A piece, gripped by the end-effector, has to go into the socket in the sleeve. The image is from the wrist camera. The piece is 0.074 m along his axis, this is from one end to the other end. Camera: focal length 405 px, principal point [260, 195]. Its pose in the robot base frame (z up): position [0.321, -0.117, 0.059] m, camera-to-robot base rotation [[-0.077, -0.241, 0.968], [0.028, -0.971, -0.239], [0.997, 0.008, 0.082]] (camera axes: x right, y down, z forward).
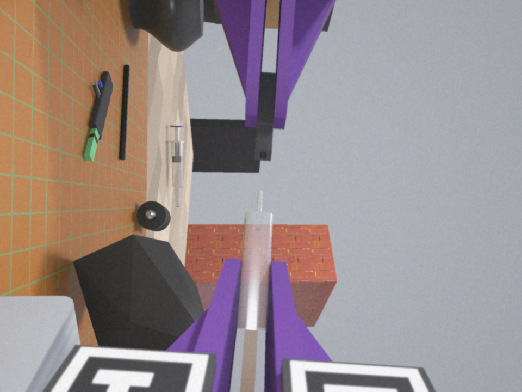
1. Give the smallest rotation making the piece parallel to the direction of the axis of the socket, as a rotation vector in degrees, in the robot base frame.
[0, 0, 0]
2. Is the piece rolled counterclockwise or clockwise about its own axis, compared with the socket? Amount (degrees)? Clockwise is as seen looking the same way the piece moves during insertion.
Unclear from this view: probably between 11.0 degrees clockwise and 20.0 degrees counterclockwise. I'd look again from closer, or from another side.
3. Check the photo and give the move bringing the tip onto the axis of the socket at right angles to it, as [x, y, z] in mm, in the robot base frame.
[2.2, -1.4, 0.2]
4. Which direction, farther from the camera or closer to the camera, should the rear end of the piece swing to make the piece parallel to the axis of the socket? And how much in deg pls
0.0 degrees
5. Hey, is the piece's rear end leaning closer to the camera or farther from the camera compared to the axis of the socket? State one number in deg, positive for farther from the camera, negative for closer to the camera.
0.0
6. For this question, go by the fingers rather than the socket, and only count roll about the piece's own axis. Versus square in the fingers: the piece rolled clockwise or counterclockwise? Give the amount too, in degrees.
Unclear from this view: probably between 15.0 degrees clockwise and 15.0 degrees counterclockwise. I'd look again from closer, or from another side.
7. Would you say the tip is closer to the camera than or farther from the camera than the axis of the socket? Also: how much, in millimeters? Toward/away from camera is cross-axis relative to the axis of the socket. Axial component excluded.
2.6 mm closer
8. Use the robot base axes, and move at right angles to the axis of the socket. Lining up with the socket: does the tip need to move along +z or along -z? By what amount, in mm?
0.2 mm +z
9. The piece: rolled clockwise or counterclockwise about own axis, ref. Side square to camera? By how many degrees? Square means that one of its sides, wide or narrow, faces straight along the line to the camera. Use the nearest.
Hard to tell from this view: somewhere between 6.0 degrees clockwise and 25.0 degrees counterclockwise. I'd look again from closer, or from another side.
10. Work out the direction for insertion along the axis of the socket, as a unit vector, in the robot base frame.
[0.53, 0.84, 0.08]
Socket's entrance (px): [263, 155]
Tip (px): [260, 193]
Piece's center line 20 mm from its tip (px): [255, 273]
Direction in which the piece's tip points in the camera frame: [0.06, -0.95, 0.32]
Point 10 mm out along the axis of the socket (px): [260, 190]
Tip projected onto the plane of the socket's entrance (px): [263, 151]
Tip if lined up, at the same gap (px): [260, 196]
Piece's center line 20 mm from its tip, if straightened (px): [254, 273]
